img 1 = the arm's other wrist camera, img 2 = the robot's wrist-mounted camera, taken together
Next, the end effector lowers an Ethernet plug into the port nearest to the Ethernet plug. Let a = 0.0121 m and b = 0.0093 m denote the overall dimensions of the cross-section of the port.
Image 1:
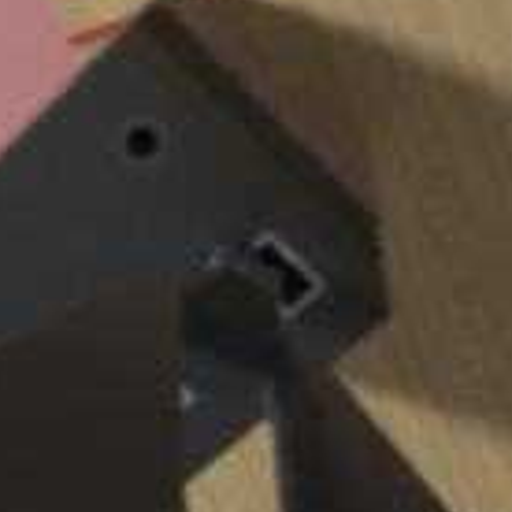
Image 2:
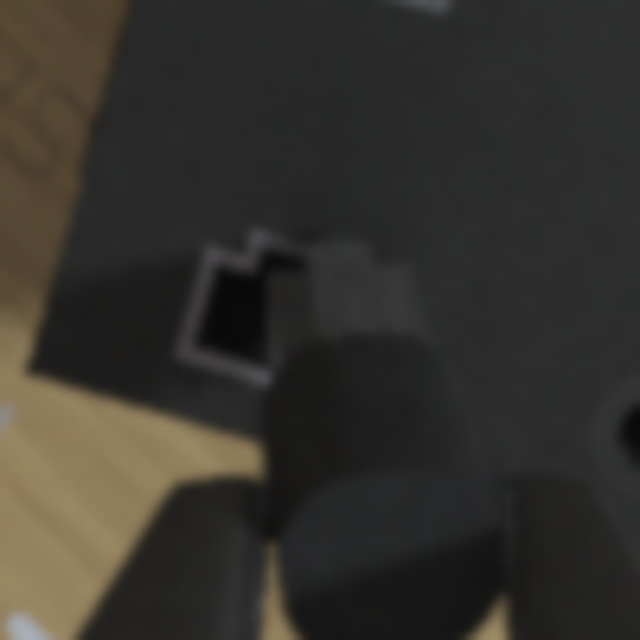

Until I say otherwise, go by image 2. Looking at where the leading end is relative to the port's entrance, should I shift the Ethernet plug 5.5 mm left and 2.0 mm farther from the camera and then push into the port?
Not yet. Tilt the Ethernet plug's rear end 6° left, pivoting on its leading end. Twist it 17° clockwise, as seen from its rear end. Then make that move, and push it straight in.
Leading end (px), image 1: x=245, y=273
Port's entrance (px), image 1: x=278, y=274
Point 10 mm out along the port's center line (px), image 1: x=277, y=300
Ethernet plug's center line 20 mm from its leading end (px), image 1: x=228, y=319
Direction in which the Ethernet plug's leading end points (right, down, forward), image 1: [0.16, -0.20, 0.97]
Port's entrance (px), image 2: x=272, y=324
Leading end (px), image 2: x=338, y=308
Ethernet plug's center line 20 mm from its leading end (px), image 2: x=368, y=451
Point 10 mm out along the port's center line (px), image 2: x=268, y=388
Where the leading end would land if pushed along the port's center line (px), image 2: x=337, y=298
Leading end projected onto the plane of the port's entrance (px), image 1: x=245, y=268
